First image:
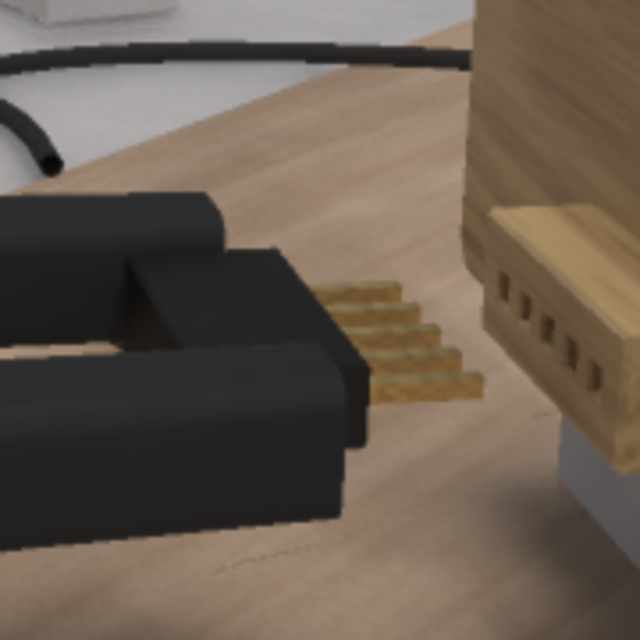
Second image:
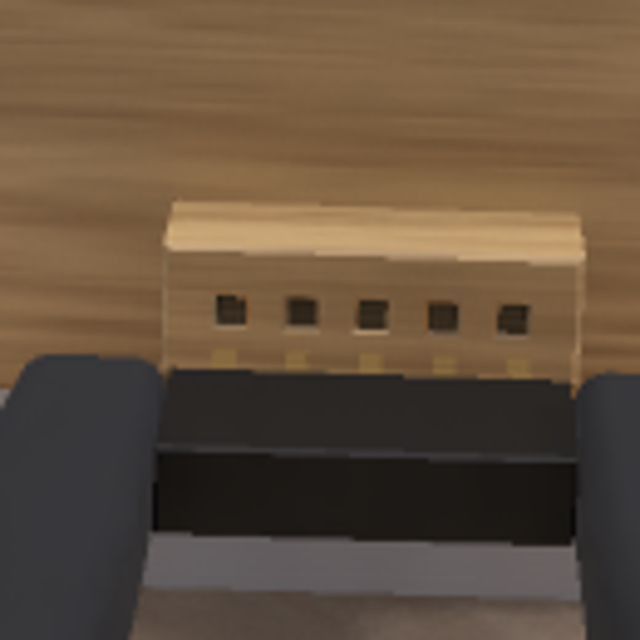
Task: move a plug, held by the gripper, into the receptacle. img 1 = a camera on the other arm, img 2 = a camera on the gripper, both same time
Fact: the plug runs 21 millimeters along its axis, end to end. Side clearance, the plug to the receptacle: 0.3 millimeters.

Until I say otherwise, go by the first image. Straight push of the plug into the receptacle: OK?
Yes. It's lined up and straight, so push it straight in.
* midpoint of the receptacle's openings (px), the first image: (546, 333)
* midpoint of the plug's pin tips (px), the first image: (438, 336)
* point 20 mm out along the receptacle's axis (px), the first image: (279, 346)
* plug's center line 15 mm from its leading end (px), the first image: (236, 346)
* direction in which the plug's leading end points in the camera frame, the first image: [0.99, -0.05, 0.13]
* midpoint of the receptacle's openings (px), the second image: (372, 316)
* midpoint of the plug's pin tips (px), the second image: (371, 361)
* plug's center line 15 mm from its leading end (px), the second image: (367, 457)
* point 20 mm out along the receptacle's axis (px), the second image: (367, 438)
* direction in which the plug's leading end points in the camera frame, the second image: [-0.03, -0.21, 0.98]
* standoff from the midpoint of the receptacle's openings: 8.2 mm
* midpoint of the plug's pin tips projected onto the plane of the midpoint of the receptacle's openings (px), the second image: (373, 314)
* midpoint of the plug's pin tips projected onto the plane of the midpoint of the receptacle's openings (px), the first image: (547, 331)
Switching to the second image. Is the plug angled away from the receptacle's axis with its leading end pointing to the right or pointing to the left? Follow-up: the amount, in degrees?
0.0°
